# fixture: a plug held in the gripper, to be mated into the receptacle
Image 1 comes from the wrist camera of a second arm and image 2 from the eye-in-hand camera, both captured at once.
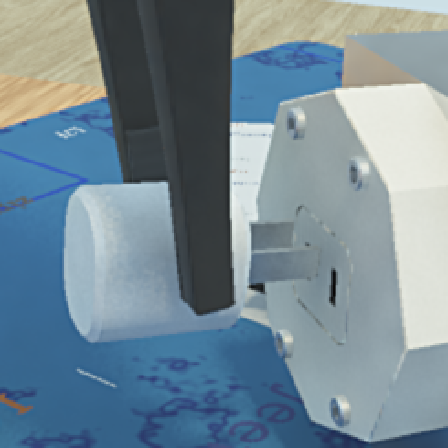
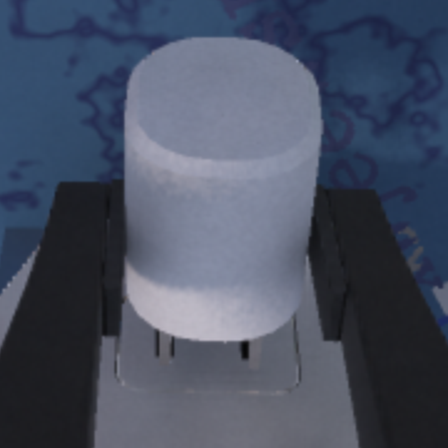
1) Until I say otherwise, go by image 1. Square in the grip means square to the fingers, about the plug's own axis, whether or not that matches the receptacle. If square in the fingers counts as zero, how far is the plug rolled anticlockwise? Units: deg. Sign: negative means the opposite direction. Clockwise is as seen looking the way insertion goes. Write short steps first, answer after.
Across its tip, its midline runs from (303, 261) to (307, 233)
Square in the fingers, that would run from (303, 261) to (306, 232)
So it's rolled about 2° clockwise
So: -2
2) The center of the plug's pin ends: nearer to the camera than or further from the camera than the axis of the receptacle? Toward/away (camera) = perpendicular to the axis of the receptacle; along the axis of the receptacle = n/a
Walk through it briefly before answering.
Image 1: tip at (305, 247), receptacle at (320, 274)
Image 2: tip at (209, 352), receptacle at (207, 340)
Let g be the gap along the axis, d the offset away from image 1's camera, and s the offset downward in image 1
s ≈ -5.7 mm
In image 1 it looks 2.3 mm out along the axis: 0.92 g + 0.39 d = 2.3
In image 2 it looks 0.4 mm across the axis (right is positive): 0.86 d - 0.51 s = 0.4
Solving: g = 3.7 mm, d = -2.9 mm
So: Nearer
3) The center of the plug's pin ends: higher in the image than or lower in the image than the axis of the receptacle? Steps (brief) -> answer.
Tip at (305, 247), receptacle at (320, 274)
Gap along the axis ≈ 3.8 mm
Pushed straight in, it lands at (322, 245)
Its miss has a component of 28.3 px toward the top of the picture
Scale that way ≈ 4.98 px/mm
Offset = 28.3 / 4.98 = 5.7 mm
So: Higher
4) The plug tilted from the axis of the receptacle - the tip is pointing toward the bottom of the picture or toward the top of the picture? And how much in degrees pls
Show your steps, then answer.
Tip at (305, 247)
30 mm back along its center line: (159, 258)
If it were straight, that would be at (158, 265)
The difference has a component of 6.6 px toward the top of the picture
At about 5.34 px/mm, that's 6.6 / 5.34 = 1.2 mm
Its rear end leans asin(1.2 / 30) = 2° that way, so its tip points toward the bottom of the picture
So: 2 deg down
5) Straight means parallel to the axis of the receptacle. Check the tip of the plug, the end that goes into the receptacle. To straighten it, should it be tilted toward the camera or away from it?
Toward the camera
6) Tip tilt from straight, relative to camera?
2° away from the camera.
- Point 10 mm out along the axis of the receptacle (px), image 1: (274, 280)
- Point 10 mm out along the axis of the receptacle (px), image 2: (211, 290)
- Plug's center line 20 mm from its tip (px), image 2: (215, 250)
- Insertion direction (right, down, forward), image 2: [-0.01, 0.77, 0.64]
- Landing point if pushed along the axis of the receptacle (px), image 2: (208, 370)
